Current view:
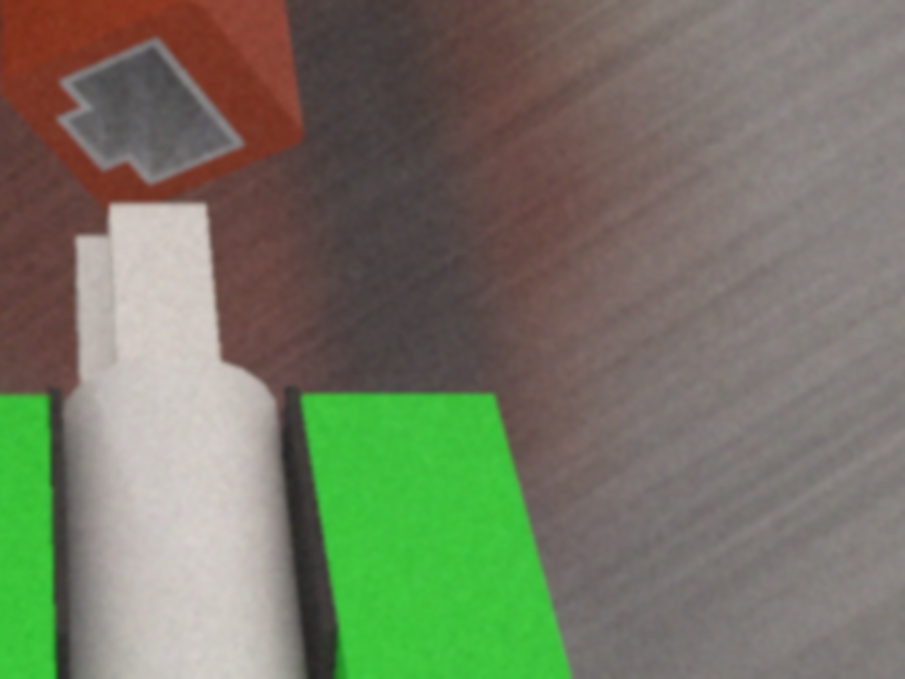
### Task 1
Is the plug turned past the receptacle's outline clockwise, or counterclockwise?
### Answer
clockwise

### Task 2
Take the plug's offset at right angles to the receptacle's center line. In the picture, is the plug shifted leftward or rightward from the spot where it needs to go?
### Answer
It's shifted leftward.
